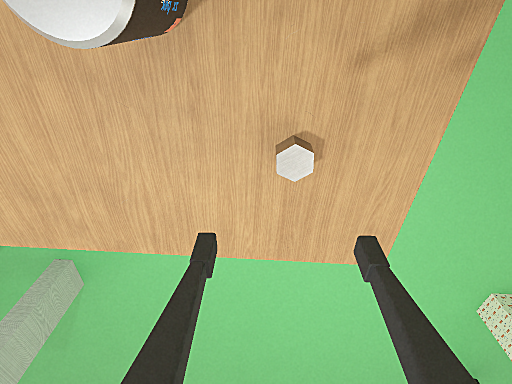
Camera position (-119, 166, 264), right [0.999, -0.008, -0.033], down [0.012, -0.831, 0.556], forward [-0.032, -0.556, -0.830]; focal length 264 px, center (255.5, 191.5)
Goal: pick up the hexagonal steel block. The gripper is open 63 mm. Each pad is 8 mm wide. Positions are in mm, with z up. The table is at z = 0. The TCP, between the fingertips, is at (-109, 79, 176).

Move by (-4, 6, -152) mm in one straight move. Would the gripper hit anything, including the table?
No.

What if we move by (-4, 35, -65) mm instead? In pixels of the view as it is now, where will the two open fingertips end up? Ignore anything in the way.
(222, 119) and (329, 120)

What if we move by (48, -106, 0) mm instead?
(301, 356) and (395, 359)

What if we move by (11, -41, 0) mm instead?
(243, 295) and (360, 298)

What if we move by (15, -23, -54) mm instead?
(254, 209) and (348, 211)
